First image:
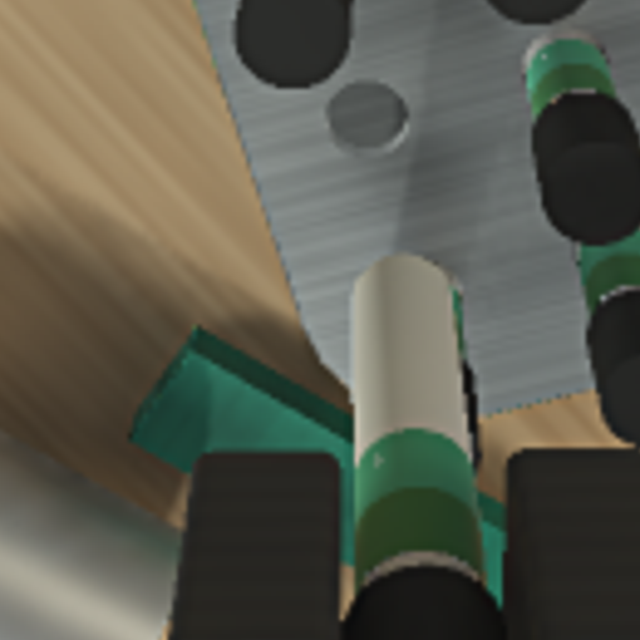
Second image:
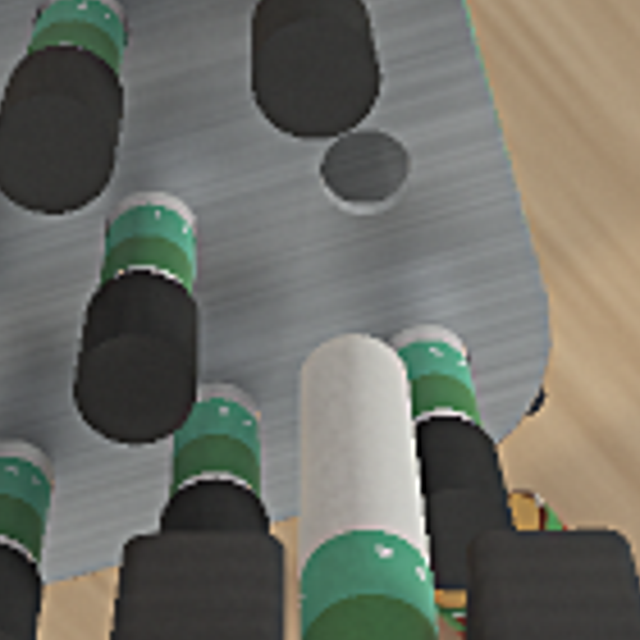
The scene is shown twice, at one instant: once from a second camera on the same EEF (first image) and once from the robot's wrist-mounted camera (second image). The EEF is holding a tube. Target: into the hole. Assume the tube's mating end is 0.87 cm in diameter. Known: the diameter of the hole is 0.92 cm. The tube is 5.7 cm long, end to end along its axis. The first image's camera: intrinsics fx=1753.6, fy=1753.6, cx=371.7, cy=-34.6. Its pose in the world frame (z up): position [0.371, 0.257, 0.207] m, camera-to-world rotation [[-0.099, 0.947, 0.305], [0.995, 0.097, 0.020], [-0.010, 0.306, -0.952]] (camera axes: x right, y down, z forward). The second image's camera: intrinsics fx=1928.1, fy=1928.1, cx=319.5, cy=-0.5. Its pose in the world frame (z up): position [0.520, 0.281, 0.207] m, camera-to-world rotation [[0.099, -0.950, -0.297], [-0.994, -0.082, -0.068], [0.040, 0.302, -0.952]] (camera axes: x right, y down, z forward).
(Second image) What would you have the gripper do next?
Move the tube 3.7 mm right. Then guide it straight in.
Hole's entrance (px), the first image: (366, 119)
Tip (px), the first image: (402, 294)
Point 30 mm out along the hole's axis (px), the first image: (362, 244)
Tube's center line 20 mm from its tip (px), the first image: (410, 419)
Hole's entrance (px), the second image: (366, 172)
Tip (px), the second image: (352, 378)
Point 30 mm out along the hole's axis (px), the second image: (388, 309)
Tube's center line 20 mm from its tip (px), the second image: (361, 518)
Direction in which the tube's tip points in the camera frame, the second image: [-0.01, -0.30, 0.95]
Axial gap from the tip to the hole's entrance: 40.8 mm
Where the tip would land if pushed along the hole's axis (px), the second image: (329, 179)
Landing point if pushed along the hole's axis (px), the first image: (399, 114)
